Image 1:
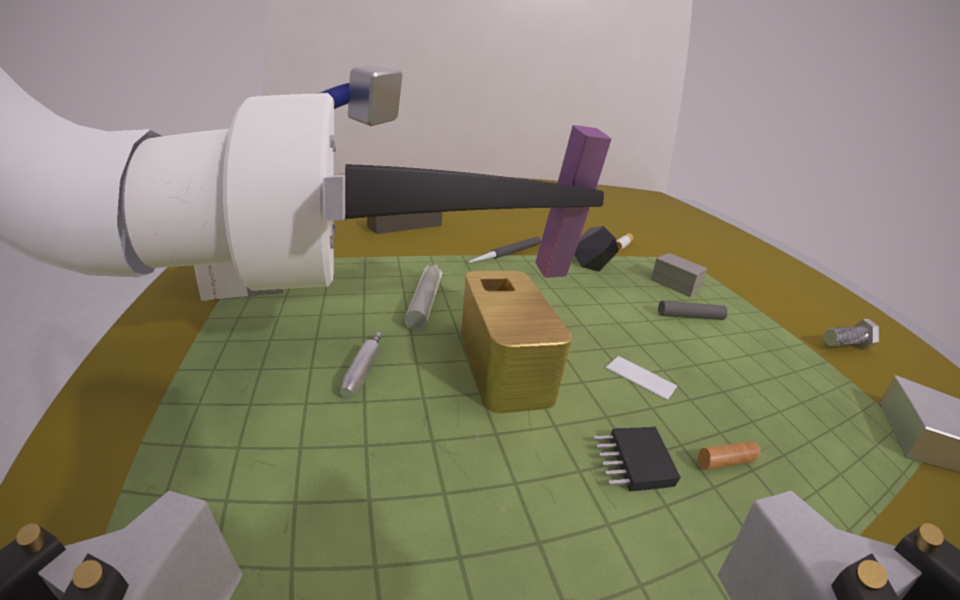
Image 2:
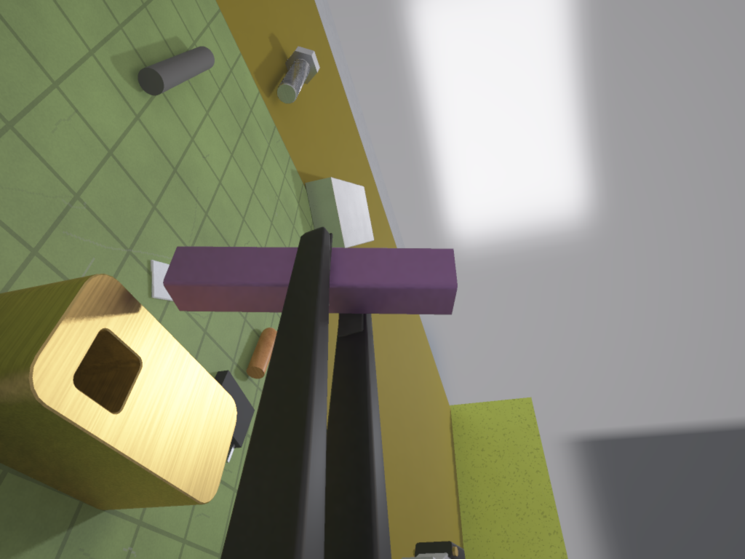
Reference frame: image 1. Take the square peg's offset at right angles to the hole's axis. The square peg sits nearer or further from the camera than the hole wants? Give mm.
Further, 11 mm.
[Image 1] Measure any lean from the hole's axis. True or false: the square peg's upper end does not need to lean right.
true
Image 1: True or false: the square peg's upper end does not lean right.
false
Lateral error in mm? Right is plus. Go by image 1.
27 mm
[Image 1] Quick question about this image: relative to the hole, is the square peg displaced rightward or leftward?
It's displaced rightward.
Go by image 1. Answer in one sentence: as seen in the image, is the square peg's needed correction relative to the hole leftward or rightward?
Its needed correction is leftward.
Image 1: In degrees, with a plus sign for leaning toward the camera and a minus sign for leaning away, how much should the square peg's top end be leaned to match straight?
-14°
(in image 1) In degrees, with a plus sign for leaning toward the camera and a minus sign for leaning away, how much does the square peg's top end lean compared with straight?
+14°
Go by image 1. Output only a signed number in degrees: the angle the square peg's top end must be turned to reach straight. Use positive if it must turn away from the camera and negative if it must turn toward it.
14
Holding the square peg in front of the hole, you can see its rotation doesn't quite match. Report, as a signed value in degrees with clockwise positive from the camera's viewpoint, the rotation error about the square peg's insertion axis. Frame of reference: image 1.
-6 degrees
